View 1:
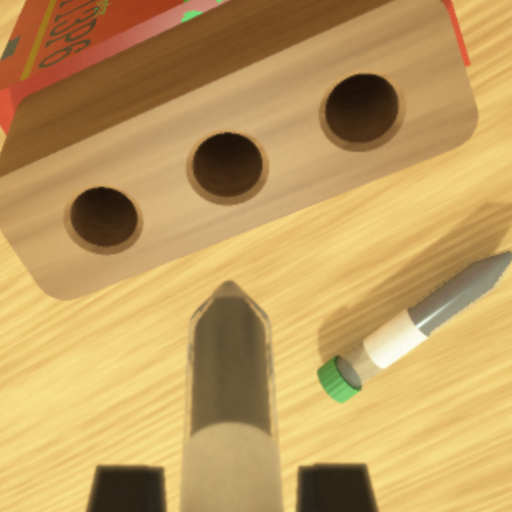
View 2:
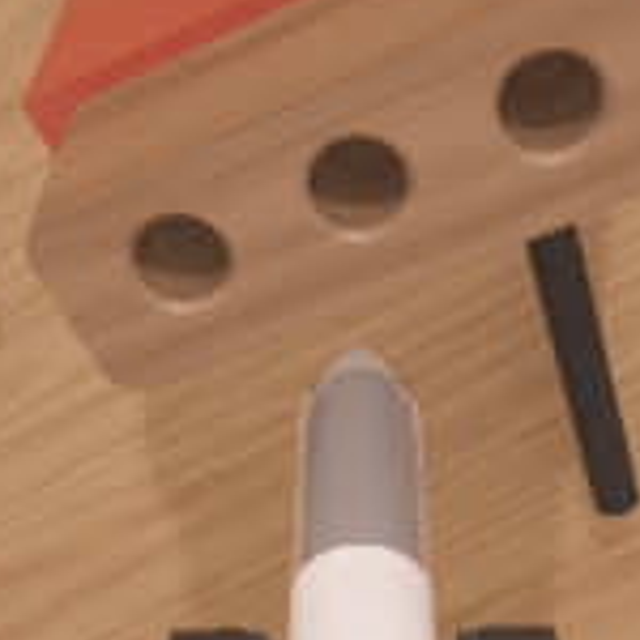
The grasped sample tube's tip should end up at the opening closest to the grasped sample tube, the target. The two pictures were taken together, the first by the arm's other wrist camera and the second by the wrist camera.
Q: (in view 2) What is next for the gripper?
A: It's lined up and straight, so slide it straight in.
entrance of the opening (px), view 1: (227, 168)
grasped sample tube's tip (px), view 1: (229, 288)
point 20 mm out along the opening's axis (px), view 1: (228, 229)
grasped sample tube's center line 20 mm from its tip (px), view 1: (230, 376)
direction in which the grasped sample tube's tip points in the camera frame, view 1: [0.02, -0.66, 0.76]
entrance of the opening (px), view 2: (358, 189)
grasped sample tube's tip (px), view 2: (359, 358)
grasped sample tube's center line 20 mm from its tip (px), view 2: (360, 482)
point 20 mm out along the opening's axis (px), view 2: (359, 274)
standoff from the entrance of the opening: 36 mm
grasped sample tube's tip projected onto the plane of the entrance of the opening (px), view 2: (357, 189)
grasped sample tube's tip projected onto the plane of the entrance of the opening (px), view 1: (228, 168)
